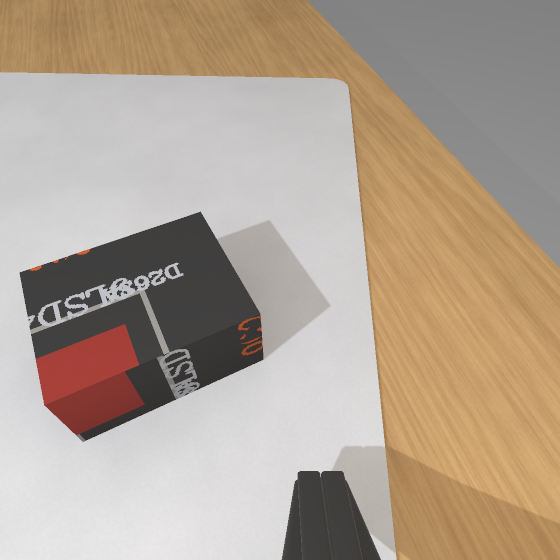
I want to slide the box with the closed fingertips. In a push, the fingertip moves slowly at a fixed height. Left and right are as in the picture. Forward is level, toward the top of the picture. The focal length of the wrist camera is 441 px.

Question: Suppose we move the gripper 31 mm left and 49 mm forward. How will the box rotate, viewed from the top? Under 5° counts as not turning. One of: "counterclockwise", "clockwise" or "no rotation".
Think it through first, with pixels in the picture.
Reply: The push goes from (320, 491) to (218, 332).
In the picture, it goes mostly up.
The center of mass is at (146, 317). Projected to the push's height, it's at (148, 322).
The push's line passes right of the center of mass.
Pushing up, right of the center of mass, turns it counterclockwise.
Answer: counterclockwise

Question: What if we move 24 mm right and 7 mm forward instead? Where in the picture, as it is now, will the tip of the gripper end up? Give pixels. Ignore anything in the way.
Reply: (409, 462)

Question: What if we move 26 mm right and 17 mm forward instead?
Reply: (407, 427)

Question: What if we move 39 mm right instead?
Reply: (470, 491)
